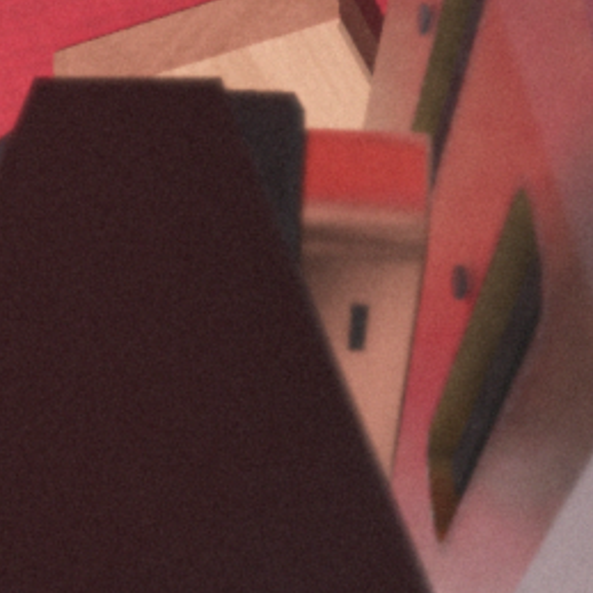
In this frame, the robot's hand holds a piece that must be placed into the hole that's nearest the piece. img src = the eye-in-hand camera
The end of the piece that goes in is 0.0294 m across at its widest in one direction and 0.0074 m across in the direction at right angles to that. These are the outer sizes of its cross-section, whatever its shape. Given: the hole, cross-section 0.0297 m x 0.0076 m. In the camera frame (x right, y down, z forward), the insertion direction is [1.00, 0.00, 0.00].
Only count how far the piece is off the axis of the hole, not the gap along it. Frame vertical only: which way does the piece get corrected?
Toward the bottom
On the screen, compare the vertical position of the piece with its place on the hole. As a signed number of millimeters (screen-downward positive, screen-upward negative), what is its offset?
-3 mm
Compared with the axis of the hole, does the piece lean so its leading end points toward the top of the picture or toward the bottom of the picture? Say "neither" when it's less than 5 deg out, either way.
neither
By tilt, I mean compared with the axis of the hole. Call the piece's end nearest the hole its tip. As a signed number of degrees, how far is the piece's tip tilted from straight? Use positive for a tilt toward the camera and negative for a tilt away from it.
+7°
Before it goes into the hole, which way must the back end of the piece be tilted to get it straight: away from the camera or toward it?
The back end must be tilted 7° toward the camera.
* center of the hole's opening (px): (476, 385)
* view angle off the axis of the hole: 77 deg
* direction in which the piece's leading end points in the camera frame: [0.99, 0.06, -0.13]
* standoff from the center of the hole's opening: 3 mm
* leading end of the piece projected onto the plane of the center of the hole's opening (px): (471, 332)
